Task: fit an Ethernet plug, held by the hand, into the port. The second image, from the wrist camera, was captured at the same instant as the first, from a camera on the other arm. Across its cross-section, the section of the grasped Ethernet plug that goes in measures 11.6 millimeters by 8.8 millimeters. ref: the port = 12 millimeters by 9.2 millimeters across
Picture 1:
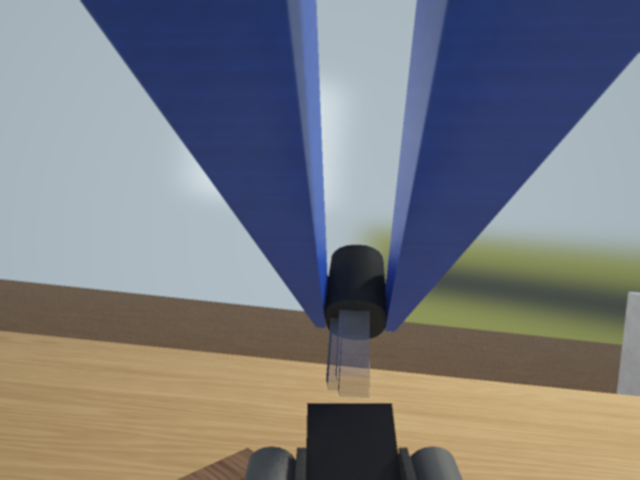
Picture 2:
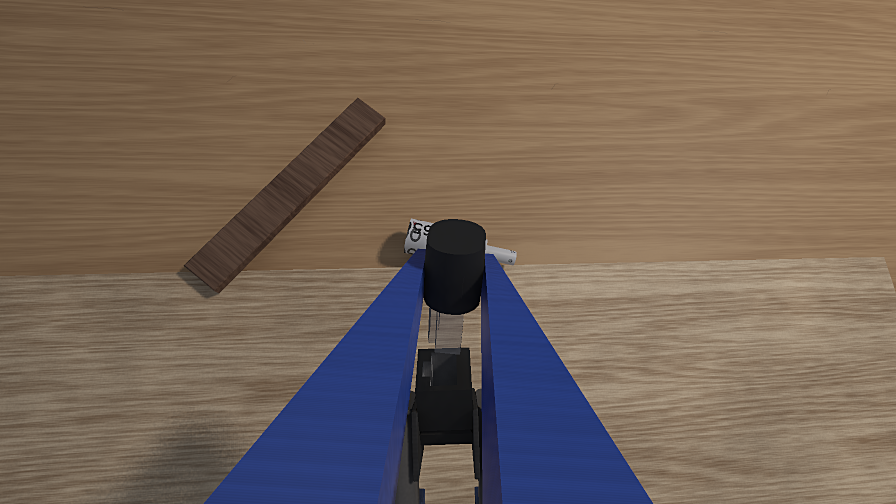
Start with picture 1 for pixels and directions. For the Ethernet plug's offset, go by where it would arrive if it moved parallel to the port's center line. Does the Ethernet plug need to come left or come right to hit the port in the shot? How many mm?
Left, 1 mm
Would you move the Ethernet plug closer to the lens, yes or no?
Yes
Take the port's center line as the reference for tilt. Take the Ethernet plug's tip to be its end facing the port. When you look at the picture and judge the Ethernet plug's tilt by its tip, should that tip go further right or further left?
The tip should go further right.
